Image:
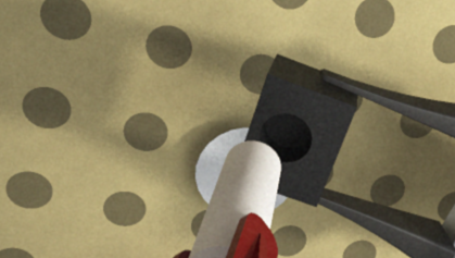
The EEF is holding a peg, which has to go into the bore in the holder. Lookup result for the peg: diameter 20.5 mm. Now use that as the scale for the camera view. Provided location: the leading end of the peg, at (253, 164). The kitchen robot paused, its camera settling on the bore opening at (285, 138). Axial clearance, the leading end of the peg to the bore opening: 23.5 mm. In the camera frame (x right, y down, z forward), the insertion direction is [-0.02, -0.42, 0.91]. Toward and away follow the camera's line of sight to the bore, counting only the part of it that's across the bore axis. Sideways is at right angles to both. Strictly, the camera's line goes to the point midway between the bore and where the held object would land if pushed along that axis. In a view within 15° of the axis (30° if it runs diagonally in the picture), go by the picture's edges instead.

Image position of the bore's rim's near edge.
(293, 115)
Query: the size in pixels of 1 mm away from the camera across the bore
2.3
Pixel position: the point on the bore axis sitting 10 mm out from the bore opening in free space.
(283, 147)
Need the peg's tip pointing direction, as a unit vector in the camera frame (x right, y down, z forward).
[-0.05, -0.44, 0.90]
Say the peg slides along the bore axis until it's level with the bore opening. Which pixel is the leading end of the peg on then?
(262, 141)
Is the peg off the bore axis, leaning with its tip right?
No
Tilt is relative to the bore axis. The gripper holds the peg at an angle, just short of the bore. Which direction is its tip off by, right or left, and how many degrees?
Left, 2 degrees
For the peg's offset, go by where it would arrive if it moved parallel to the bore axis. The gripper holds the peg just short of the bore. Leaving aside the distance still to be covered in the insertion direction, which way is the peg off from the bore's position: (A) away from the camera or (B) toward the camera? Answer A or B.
A
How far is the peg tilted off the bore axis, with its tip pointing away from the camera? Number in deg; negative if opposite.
0
